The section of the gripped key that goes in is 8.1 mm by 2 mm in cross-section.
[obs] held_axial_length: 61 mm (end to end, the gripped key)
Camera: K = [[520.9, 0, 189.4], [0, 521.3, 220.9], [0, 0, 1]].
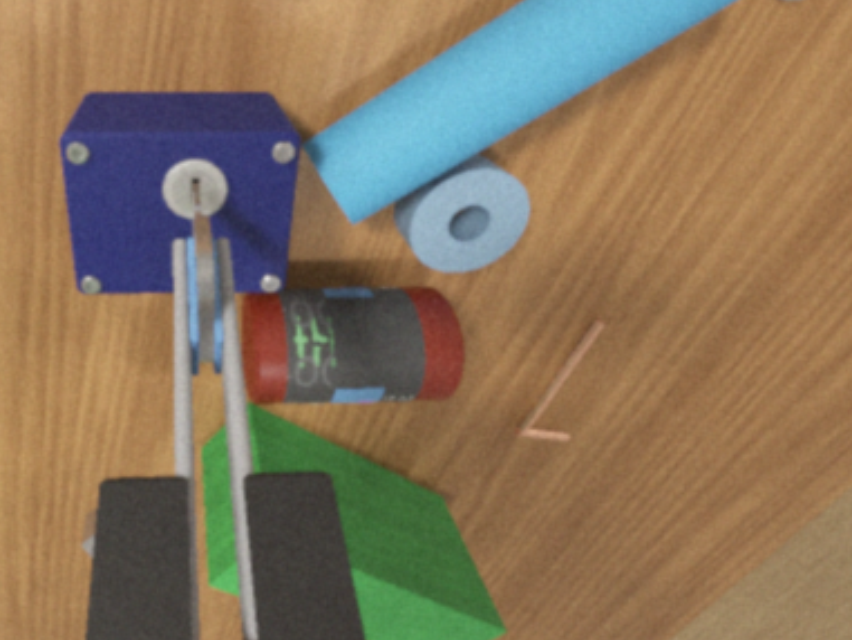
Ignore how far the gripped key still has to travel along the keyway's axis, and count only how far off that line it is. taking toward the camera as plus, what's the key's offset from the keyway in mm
+2.6 mm
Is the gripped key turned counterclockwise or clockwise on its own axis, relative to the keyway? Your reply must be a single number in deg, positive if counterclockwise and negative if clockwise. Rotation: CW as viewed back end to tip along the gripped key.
+2
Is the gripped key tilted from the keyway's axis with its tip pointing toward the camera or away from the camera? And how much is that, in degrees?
0°
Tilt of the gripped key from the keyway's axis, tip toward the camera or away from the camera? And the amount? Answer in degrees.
0°
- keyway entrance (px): [195, 191]
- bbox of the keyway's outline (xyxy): [190, 177, 199, 204]
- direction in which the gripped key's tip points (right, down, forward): [-0.02, -0.48, 0.88]
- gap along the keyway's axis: 5.5 mm
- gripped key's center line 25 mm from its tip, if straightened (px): [199, 234]
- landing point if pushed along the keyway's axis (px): [195, 183]
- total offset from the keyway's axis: 2.7 mm
